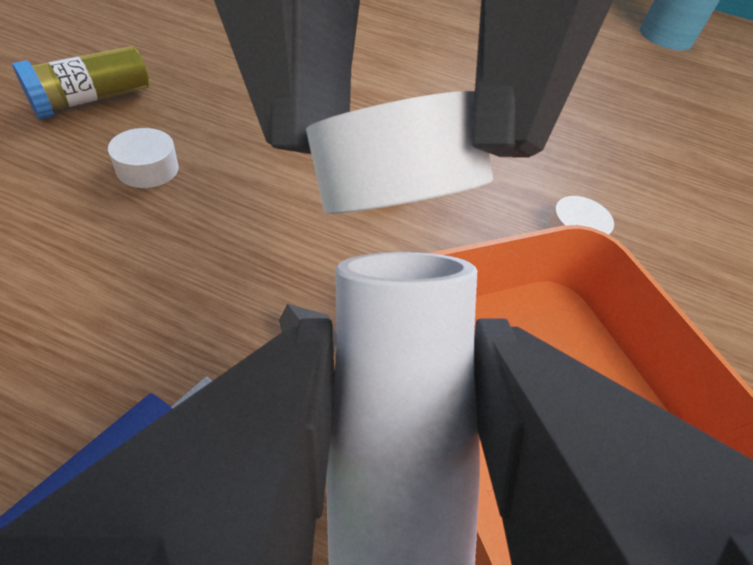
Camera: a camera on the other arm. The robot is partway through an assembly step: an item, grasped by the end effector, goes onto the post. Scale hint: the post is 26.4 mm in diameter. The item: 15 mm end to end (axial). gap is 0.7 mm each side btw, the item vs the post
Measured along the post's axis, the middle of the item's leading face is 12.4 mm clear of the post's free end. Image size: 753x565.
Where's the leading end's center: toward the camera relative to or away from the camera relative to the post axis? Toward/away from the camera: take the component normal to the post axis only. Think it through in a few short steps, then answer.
Leading end at (407, 196), post at (405, 265)
Gap along the axis ≈ 12.4 mm
Pushed straight on, it lands at (406, 261)
Its miss has a component of 4.1 px away from the camera
Scale that way ≈ 1.11 px/mm
Offset = 4.1 / 1.11 = 3.7 mm
Final answer: Away

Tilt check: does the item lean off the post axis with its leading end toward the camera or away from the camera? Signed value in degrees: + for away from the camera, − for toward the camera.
-1

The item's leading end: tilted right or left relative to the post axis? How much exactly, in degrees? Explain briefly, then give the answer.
Leading end at (407, 196)
10 mm back along its center line: (397, 142)
If it were straight, that would be at (408, 141)
The difference has a component of 10.4 px left
At about 5.45 px/mm, that's 10.4 / 5.45 = 1.9 mm
Its tail end leans asin(1.9 / 10) = 11° that way, so its leading end points right
Final answer: Right, 11 degrees
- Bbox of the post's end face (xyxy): [338, 252, 474, 281]
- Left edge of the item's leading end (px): (325, 212)
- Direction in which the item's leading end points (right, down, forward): [0.19, 0.96, 0.22]
